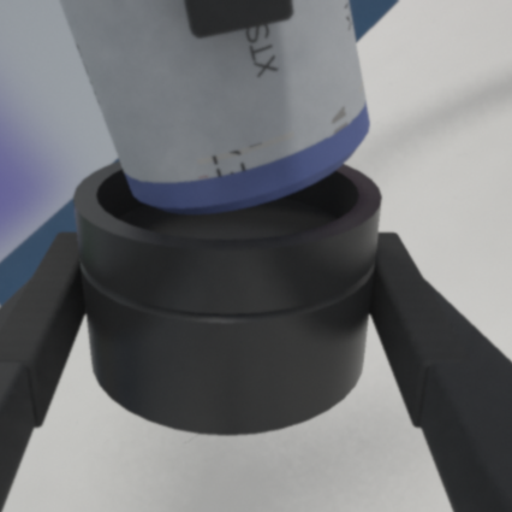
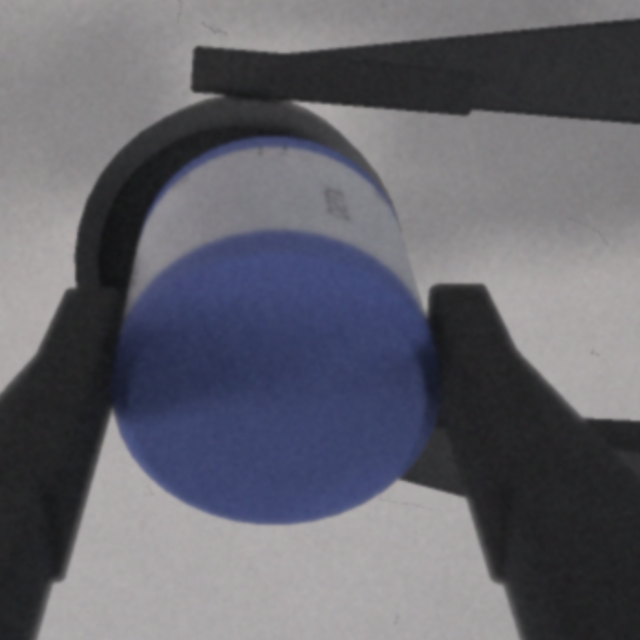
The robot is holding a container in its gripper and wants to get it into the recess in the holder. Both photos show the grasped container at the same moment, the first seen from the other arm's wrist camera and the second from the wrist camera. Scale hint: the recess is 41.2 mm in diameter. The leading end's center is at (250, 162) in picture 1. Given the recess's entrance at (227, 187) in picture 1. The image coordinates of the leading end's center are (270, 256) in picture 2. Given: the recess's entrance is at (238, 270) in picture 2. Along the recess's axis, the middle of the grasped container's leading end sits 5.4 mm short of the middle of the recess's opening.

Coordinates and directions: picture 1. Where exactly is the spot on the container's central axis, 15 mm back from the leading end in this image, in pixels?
(222, 63)

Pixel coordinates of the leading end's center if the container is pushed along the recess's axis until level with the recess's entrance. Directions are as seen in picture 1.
(250, 197)

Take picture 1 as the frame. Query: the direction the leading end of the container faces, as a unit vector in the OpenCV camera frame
[0.27, 0.84, 0.47]

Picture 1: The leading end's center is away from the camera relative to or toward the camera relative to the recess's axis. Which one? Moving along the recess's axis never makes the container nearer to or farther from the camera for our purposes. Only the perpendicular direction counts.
toward

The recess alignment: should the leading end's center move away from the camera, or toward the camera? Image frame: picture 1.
away

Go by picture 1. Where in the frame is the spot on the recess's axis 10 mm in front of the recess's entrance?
(227, 124)

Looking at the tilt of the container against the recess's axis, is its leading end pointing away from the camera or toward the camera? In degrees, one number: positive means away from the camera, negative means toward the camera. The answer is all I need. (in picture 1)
+3

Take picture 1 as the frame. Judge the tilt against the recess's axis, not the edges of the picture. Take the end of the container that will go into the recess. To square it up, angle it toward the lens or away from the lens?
Toward the lens

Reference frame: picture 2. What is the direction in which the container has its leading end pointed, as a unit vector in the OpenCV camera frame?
[0.02, -0.54, 0.84]

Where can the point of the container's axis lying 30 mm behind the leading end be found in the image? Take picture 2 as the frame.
(274, 374)

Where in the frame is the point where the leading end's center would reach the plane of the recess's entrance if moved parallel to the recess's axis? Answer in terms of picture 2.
(270, 249)

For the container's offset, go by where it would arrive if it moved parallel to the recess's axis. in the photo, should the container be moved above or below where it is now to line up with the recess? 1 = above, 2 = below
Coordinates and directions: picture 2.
2
